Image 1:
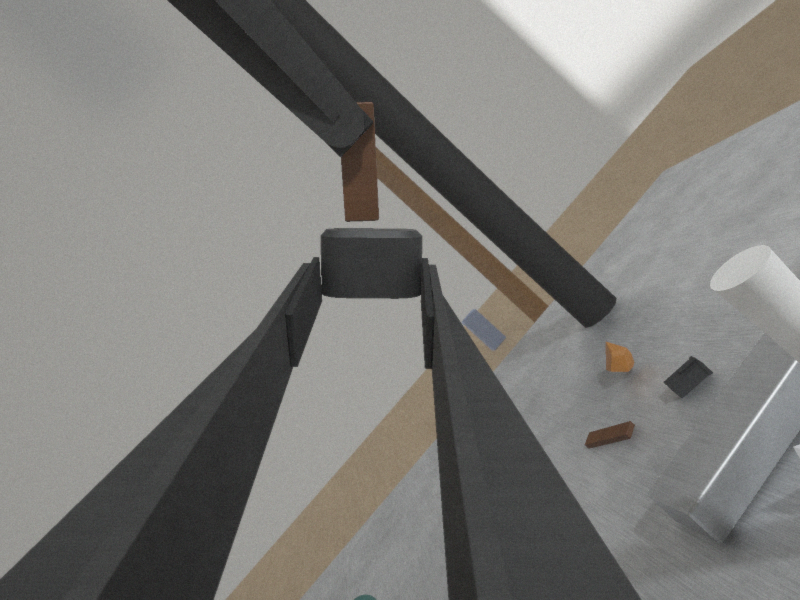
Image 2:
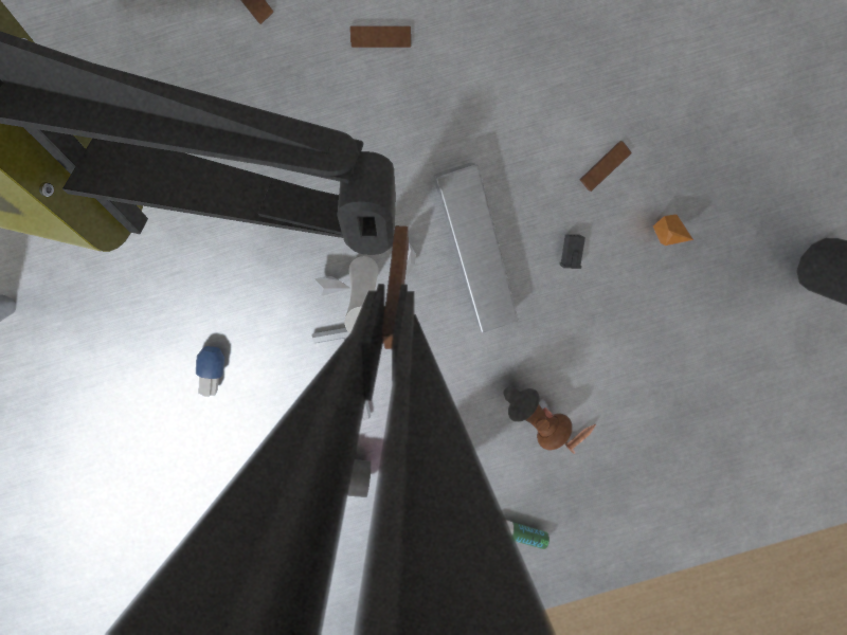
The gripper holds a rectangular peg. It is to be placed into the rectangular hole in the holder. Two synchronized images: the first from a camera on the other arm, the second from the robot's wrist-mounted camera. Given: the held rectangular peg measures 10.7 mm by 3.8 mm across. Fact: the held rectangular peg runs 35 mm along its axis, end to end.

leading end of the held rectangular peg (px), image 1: (362, 220)
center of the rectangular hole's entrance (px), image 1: (357, 229)
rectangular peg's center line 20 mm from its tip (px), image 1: (358, 155)
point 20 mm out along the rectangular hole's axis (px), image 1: (357, 159)
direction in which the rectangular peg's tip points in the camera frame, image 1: [0.04, 0.96, 0.27]
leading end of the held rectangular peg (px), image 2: (402, 235)
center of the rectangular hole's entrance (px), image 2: (367, 227)
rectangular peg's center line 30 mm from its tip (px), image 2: (391, 326)
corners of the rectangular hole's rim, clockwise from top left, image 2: (358, 217), (374, 217), (377, 237), (362, 237)
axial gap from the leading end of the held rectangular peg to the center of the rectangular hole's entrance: 0.002 m
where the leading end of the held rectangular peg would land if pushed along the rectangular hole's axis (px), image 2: (402, 229)
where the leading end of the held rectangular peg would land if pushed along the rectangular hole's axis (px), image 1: (362, 227)
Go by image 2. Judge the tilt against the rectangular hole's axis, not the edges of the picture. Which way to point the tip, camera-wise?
Toward the camera.
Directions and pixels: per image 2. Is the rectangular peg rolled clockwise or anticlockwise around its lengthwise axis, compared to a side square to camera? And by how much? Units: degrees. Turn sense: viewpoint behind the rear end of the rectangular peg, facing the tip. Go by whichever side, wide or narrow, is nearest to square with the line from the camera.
anticlockwise, 5.9°
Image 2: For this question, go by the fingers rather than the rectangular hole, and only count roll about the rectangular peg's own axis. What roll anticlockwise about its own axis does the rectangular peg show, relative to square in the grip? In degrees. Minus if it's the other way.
-0.1
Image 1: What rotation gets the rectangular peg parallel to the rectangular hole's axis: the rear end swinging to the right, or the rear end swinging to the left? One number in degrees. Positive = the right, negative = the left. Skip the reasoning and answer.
3.0
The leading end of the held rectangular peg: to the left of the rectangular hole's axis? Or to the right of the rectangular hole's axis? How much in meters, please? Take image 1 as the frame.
right, 0.001 m
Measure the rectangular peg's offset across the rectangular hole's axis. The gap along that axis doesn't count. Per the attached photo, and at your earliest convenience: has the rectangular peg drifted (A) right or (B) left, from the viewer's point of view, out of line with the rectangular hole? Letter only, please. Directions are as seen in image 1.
A
